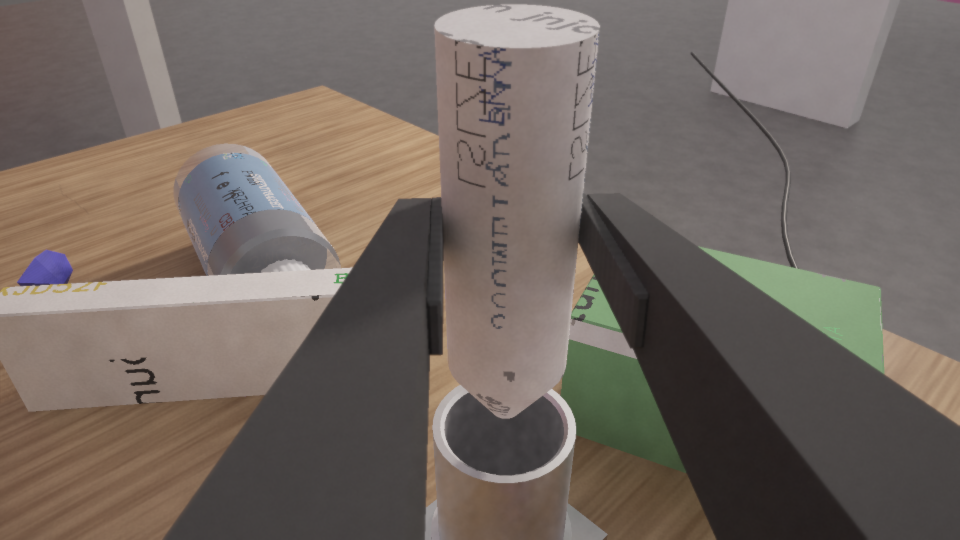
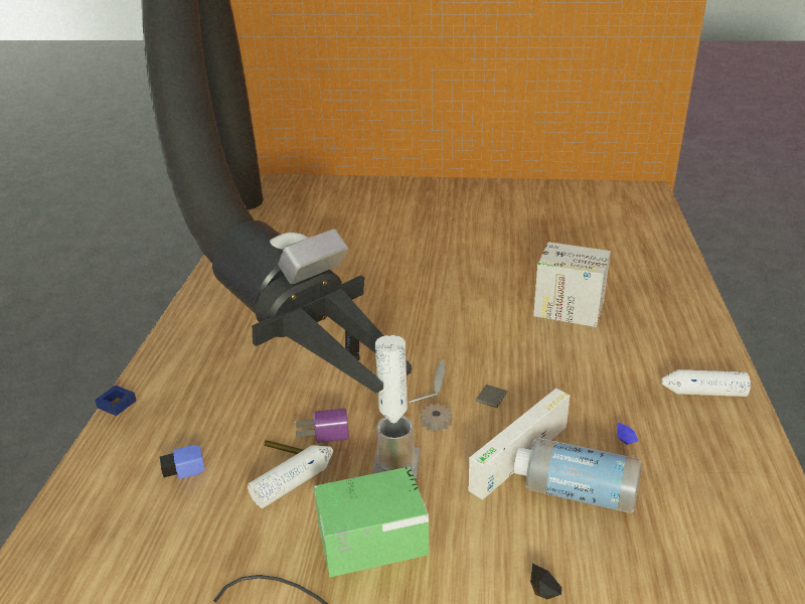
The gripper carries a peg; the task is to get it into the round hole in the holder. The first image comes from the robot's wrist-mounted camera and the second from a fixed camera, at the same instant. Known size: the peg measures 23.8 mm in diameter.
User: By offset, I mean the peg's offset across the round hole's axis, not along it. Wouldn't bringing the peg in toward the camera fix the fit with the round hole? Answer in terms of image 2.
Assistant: Yes
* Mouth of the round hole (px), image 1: (504, 423)
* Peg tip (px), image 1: (505, 407)
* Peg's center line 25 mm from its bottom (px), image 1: (508, 316)
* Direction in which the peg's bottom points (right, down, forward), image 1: [0.00, 0.82, 0.57]
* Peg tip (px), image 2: (393, 420)
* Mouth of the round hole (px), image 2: (394, 426)
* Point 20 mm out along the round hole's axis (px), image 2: (394, 408)
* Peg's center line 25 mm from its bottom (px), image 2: (392, 397)
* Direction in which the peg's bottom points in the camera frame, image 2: [0.03, 0.85, 0.52]
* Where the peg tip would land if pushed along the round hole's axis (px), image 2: (394, 426)
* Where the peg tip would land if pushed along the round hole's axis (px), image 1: (504, 427)
